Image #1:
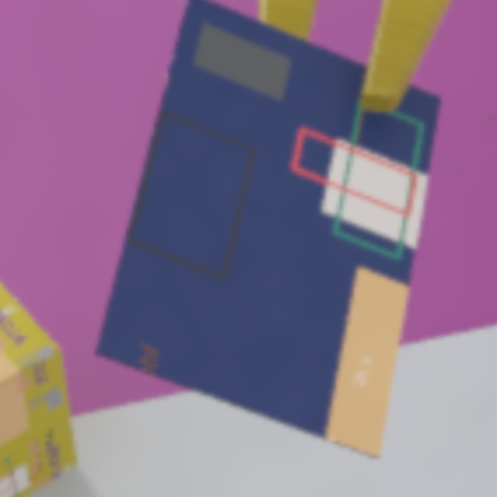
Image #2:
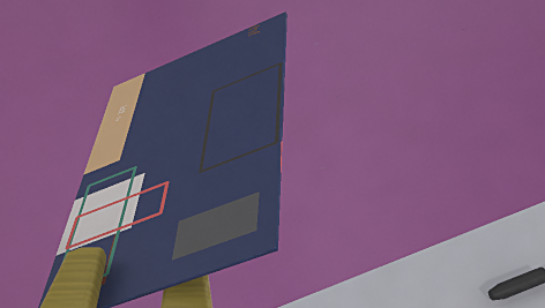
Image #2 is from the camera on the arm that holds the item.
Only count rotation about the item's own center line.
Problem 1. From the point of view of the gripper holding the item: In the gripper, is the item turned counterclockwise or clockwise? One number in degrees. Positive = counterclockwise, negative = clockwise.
23
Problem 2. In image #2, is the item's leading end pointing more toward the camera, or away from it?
away
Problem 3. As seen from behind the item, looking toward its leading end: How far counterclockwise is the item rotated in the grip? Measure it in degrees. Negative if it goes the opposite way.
23
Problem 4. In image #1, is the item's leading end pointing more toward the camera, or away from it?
toward
